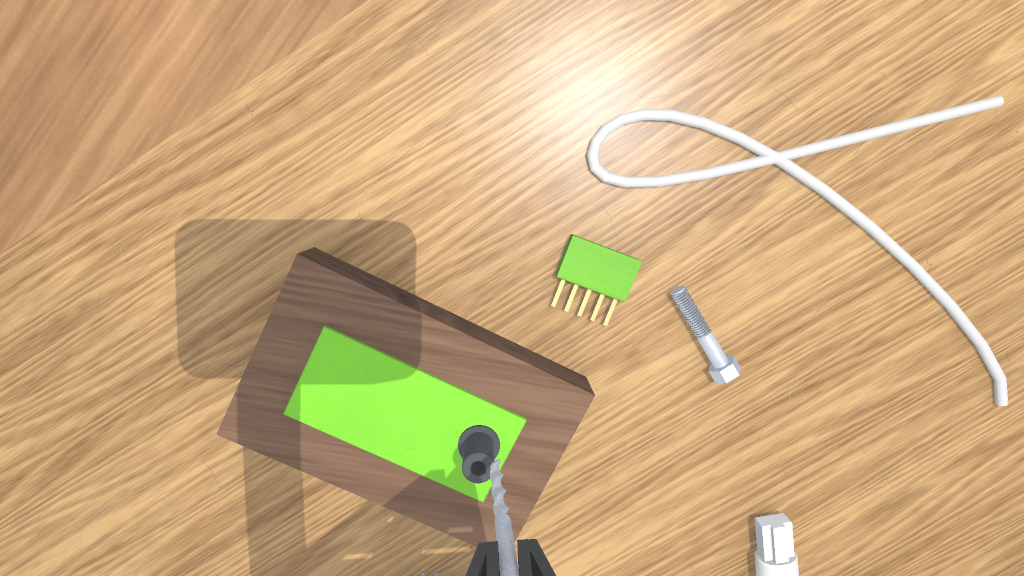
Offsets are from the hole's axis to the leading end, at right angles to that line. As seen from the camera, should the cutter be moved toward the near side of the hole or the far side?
far

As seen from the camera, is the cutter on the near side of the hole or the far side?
near

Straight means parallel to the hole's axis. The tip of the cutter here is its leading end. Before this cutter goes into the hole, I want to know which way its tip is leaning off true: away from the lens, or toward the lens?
Away from the lens

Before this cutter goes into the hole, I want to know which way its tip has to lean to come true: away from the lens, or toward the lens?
Toward the lens

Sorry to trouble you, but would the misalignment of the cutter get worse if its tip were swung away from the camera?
Yes

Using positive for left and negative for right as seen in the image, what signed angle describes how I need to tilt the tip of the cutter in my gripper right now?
-2°

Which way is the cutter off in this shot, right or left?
It's off to the right.

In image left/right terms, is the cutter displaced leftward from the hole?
No
